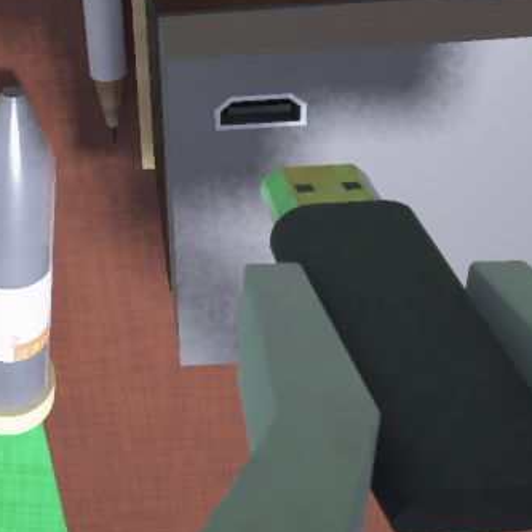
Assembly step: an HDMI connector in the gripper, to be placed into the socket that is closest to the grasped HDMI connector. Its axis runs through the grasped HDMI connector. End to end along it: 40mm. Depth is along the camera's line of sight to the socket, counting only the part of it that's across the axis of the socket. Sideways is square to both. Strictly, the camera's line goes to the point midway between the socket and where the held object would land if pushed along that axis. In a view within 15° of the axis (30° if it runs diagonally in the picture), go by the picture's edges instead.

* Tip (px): (312, 176)
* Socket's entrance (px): (260, 111)
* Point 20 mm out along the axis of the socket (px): (288, 176)
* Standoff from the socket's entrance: 29.9 mm
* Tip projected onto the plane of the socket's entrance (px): (263, 76)

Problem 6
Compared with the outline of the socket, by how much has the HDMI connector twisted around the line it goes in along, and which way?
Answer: Clockwise, 5°.

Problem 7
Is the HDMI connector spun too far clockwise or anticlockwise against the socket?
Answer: clockwise

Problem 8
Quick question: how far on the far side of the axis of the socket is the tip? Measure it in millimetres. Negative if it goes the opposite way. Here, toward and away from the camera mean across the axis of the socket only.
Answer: -6.4

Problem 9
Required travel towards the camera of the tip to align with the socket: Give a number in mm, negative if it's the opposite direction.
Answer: -6.4

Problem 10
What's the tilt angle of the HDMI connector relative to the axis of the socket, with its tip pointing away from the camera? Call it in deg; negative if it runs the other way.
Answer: -9

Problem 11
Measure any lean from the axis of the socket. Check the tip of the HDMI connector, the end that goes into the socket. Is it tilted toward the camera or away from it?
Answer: Toward the camera
